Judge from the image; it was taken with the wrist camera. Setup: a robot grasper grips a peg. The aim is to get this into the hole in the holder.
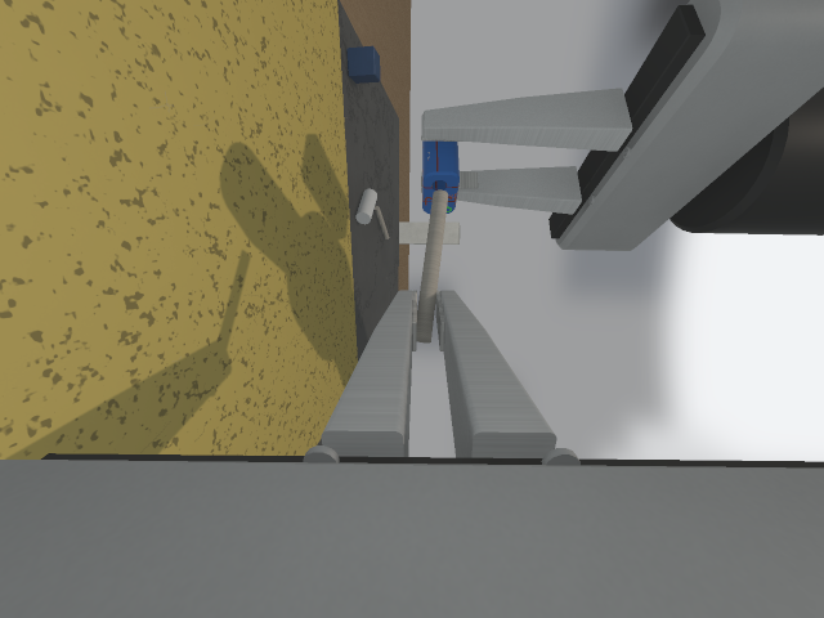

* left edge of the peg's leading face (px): (433, 194)
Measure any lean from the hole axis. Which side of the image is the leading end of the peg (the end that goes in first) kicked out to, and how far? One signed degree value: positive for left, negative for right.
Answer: -7°
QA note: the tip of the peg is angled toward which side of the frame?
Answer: Right
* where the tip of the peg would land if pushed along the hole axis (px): (440, 175)
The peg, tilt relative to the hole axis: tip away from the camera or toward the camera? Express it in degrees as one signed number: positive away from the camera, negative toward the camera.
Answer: -3
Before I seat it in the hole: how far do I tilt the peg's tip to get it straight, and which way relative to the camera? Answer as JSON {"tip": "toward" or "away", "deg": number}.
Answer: {"tip": "away", "deg": 3}
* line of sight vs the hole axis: 49°
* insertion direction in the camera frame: [0.01, -0.94, 0.35]
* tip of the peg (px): (440, 194)
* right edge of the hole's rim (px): (447, 185)
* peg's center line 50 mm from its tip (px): (427, 296)
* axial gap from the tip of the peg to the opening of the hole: 11.4 mm
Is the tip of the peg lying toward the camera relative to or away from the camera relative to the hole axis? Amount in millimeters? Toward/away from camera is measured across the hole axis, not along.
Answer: toward, 7.2 mm
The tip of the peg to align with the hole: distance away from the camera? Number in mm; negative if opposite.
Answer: 7.2
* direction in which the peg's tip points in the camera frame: [0.13, -0.95, 0.29]
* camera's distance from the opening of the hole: 17.5 cm
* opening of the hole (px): (439, 185)
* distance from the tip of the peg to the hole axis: 7.2 mm
